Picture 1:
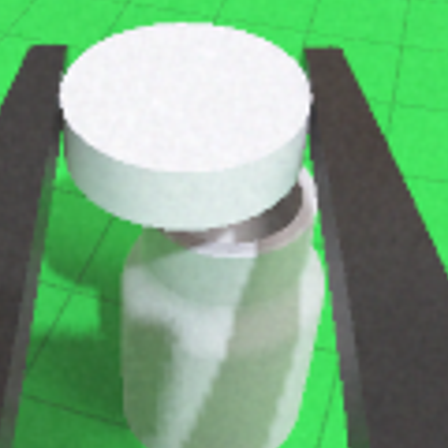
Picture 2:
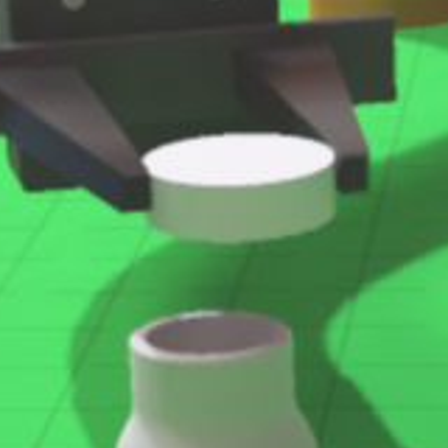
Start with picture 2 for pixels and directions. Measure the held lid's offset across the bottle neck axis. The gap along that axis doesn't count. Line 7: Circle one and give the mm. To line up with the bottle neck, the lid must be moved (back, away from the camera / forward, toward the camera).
Forward, toward the camera, 12.9 mm
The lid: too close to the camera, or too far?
Too far
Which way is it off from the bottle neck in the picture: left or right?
Right
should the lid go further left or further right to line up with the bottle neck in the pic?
further left
